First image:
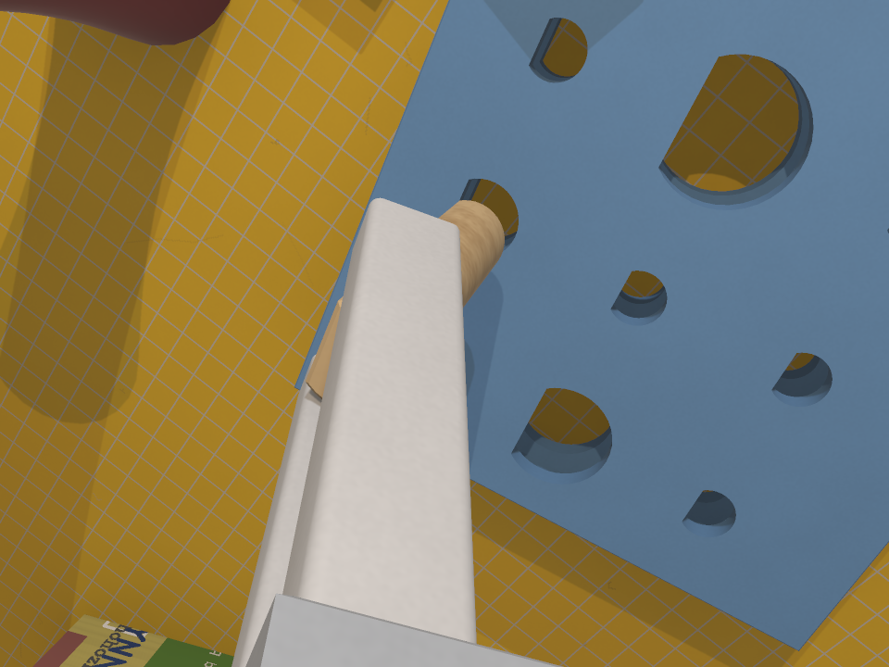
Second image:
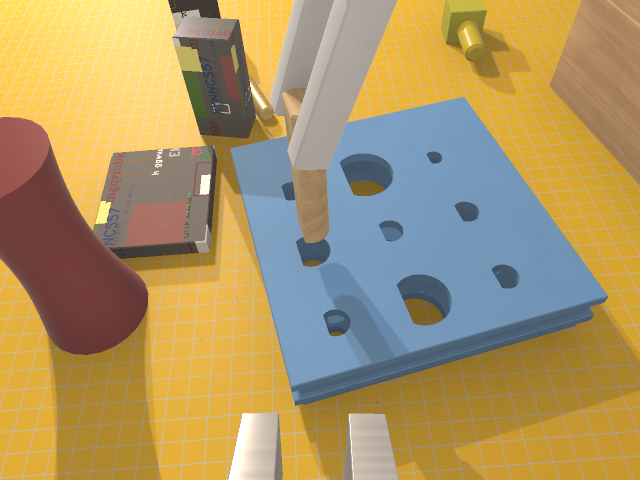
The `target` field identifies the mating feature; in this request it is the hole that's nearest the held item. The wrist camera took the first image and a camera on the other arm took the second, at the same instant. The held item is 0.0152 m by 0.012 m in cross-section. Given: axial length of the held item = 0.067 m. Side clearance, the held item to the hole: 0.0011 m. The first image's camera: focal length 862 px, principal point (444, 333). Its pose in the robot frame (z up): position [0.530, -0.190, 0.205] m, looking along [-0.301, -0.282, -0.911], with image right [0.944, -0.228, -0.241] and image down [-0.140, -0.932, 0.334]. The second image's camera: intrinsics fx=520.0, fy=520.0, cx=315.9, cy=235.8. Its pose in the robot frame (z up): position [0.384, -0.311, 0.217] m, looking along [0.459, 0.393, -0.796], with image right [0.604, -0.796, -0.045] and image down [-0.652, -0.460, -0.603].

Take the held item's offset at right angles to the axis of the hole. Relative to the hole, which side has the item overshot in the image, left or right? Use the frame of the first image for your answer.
Right
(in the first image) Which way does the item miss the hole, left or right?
right
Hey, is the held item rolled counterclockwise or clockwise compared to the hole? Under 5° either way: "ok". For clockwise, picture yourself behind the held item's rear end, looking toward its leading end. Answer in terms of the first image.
ok
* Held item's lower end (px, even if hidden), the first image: (467, 237)
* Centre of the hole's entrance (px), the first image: (478, 219)
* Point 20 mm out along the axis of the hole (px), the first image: (457, 241)
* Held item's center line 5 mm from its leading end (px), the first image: (461, 243)
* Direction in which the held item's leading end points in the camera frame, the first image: [0.25, -0.33, 0.91]
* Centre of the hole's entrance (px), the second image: (311, 250)
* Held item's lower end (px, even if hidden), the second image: (311, 229)
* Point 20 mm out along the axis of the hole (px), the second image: (308, 222)
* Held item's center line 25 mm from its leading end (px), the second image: (307, 189)
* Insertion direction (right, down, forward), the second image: [0.04, 0.60, 0.80]
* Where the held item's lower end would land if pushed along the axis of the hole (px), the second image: (313, 250)
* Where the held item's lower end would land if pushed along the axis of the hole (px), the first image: (482, 221)
